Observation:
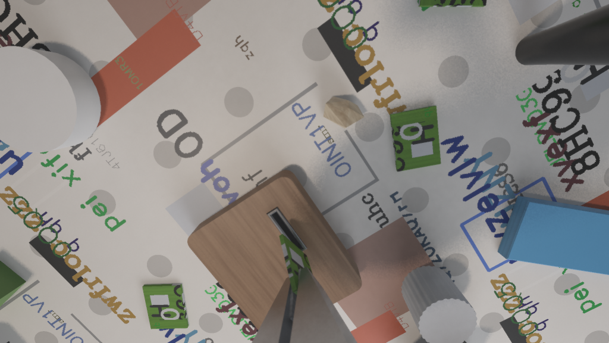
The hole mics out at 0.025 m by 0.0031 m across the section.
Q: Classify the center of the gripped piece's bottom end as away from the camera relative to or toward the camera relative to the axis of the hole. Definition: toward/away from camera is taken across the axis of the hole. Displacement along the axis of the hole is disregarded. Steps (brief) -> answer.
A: Leading end at (293, 245), hole at (287, 231)
Gap along the axis ≈ 6.3 mm
Pushed straight in, it lands at (294, 240)
Its miss has a component of 7.3 px away from the camera
Scale that way ≈ 1.7 px/mm
Offset = 7.3 / 1.7 = 4.3 mm
=> away
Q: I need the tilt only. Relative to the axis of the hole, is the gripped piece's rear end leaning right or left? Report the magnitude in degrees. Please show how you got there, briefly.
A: Leading end at (293, 245)
10 mm back along its center line: (297, 261)
If it were straight, that would be at (292, 255)
The difference has a component of 6.1 px right
At about 2.04 px/mm, that's 6.1 / 2.04 = 3.0 mm
Its rear end leans asin(3.0 / 10) = 17° that way, so its leading end points left
=> 17° right
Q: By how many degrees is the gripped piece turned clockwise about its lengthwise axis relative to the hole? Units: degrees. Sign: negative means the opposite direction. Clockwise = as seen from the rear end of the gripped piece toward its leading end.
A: 0
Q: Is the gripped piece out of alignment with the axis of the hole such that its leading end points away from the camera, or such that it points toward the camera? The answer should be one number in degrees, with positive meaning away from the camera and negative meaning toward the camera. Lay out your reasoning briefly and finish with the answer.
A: Leading end at (293, 245)
10 mm back along its center line: (297, 261)
If it were straight, that would be at (292, 255)
The difference has a component of 5.7 px away from the camera
At about 1.82 px/mm, that's 5.7 / 1.82 = 3.1 mm
Its rear end leans asin(3.1 / 10) = 18° that way, so its leading end points toward the camera
=> -18
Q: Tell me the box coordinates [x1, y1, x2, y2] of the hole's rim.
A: [271, 212, 302, 250]
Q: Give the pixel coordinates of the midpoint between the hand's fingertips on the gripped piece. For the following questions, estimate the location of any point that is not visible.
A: (305, 281)
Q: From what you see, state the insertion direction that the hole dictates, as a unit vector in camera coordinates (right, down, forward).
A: [0.01, -0.25, 0.97]
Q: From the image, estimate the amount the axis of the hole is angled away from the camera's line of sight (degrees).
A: 26
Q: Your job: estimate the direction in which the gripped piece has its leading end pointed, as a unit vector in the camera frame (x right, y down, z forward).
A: [-0.25, -0.57, 0.78]
